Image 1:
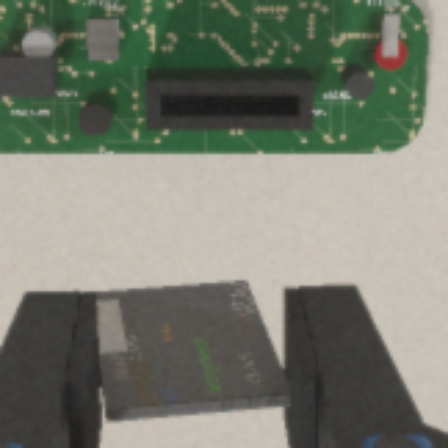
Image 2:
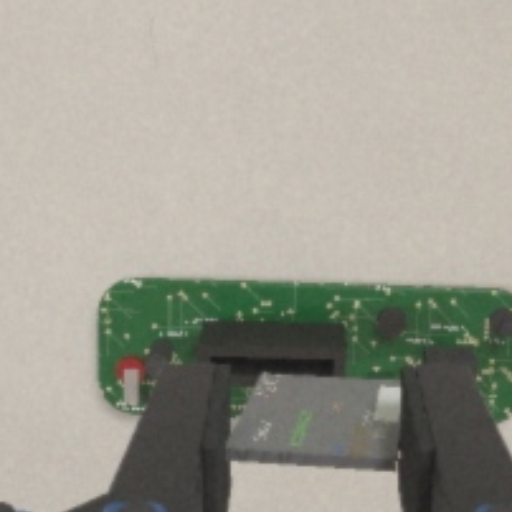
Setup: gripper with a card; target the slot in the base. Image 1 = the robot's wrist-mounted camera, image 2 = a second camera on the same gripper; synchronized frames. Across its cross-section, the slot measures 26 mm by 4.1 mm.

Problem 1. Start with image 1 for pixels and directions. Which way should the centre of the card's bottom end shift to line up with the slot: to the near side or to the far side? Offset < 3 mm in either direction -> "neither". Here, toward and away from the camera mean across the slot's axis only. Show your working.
Image 1: leading end at [168, 291], slot at [229, 105]
Image 2: leading end at [333, 383], slot at [272, 367]
Let g be the gap along the axis, d the offset away from image 1's camera, and s the offset to the right in image 1
s ≈ -12.2 mm
In image 1 it looks 26.3 mm out along the axis: 0.23 g + 0.97 d + 0.11 s = 26.3
In image 2 it looks 2.0 mm out along the axis: 0.41 g - 0.91 d + 0.09 s = 2.0
Solving: g = 46.4 mm, d = 17.5 mm
Answer: near side

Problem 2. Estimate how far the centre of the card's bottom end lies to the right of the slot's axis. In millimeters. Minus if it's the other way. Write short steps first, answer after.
Leading end at [168, 291], slot at [229, 105]
Gap along the axis ≈ 46.1 mm
Pushed straight in, it lands at [170, 200]
Its miss has a component of 65.0 px left
Scale that way ≈ 5.34 px/mm
Offset = 65.0 / 5.34 = 12.2 mm
Answer: -12.2

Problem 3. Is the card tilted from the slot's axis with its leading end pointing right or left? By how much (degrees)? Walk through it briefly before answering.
Leading end at [168, 291]
30 mm back along its center line: [197, 399]
If it were straight, that would be at [167, 379]
The difference has a component of 29.1 px right
At about 7.77 px/mm, that's 29.1 / 7.77 = 3.7 mm
Its rear end leans asin(3.7 / 30) = 7° that way, so its leading end points left
Answer: left, 7°

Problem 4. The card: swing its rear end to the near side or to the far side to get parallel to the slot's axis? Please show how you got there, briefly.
If it were straight, the card would be seen about 22° from end-on
It's seen about 28° from end-on
Its rear end leans 28 - 22 = 6° to the far side, so its leading end points to the near side
Answer: near side
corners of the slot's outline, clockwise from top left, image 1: [159, 95], [300, 95], [299, 116], [159, 116]
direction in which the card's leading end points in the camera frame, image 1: [-0.13, -0.31, 0.94]
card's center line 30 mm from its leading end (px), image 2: [311, 454]
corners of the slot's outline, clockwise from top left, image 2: [210, 356], [334, 359], [333, 378], [210, 374]
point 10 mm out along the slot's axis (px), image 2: [270, 388]
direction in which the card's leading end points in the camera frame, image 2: [0.13, -0.15, 0.98]
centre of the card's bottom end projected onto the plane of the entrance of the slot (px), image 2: [327, 285]

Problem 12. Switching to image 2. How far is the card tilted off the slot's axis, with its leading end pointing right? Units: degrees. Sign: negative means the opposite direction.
+7

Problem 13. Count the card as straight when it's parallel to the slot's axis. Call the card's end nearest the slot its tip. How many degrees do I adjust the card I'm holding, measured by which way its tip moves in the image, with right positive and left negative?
-7°
